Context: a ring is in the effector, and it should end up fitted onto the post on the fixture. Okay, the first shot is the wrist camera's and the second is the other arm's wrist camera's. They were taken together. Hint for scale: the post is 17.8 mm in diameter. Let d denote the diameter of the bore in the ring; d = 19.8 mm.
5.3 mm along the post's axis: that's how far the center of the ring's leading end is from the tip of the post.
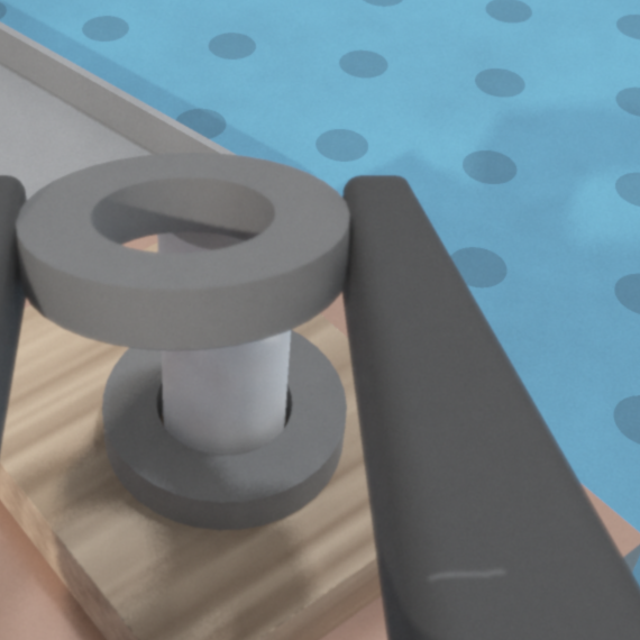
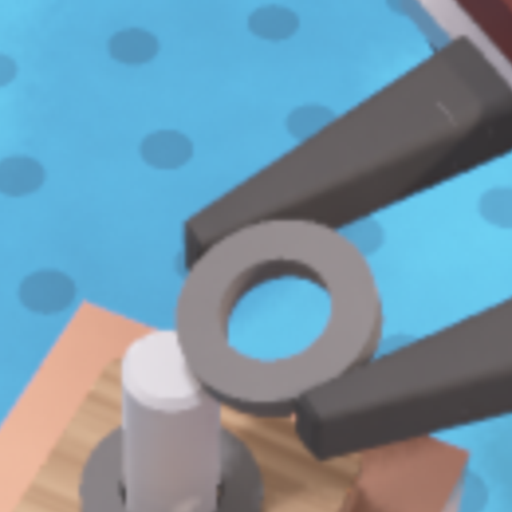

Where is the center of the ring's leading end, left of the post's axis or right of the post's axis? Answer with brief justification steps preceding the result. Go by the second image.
Bottom at (282, 327), post at (171, 364)
Gap along the axis ≈ 5.3 mm
Pushed straight on, it lands at (281, 345)
Its miss has a component of 109.0 px right
Scale that way ≈ 5.66 px/mm
Offset = 109.0 / 5.66 = 19.3 mm
=> right

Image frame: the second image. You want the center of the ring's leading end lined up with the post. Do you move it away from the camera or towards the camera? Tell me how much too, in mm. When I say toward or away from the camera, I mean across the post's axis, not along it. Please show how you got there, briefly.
The second image: bottom at (282, 327), post at (171, 364)
The first image: bottom at (184, 270), post at (227, 192)
Let g be the gap along the axis, d the offset away from the second image's camera, and s the offset to the right in the second image
s ≈ 19.2 mm
In the second image it looks 6.6 mm out along the axis: 0.6 g + 0.8 d - 0.04 s = 6.6
In the first image it looks -8.5 mm out along the axis: 0.76 g - 0.31 d - 0.57 s = -8.5
Solving: g = 5.3 mm, d = 5.2 mm
=> towards, 5.2 mm

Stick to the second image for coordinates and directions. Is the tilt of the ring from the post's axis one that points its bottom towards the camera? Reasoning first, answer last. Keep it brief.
Bottom at (282, 327)
10 mm back along its center line: (270, 299)
If it were straight, that would be at (285, 291)
The difference has a component of 7.5 px towards the camera
At about 4.56 px/mm, that's 7.5 / 4.56 = 1.6 mm
Its tail end leans asin(1.6 / 10) = 9° that way, so its bottom points away from the camera
=> no

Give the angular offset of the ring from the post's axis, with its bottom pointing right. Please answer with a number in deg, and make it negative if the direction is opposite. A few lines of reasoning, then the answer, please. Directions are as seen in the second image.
Bottom at (282, 327)
10 mm back along its center line: (270, 299)
If it were straight, that would be at (285, 291)
The difference has a component of 14.5 px left
At about 5.87 px/mm, that's 14.5 / 5.87 = 2.5 mm
Its tail end leans asin(2.5 / 10) = 14° that way, so its bottom points right
=> +14
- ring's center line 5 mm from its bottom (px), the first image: (183, 228)
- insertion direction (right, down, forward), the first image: [0.00, 0.73, 0.68]
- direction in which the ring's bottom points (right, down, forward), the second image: [0.28, 0.45, 0.85]
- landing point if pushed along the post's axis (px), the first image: (185, 304)

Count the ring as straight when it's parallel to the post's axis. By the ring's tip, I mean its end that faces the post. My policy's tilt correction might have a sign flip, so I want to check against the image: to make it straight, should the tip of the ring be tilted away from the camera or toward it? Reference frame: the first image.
The tip should be tilted away from the camera.

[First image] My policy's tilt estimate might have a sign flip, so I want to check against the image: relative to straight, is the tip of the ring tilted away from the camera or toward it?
The tip is tilted toward the camera.
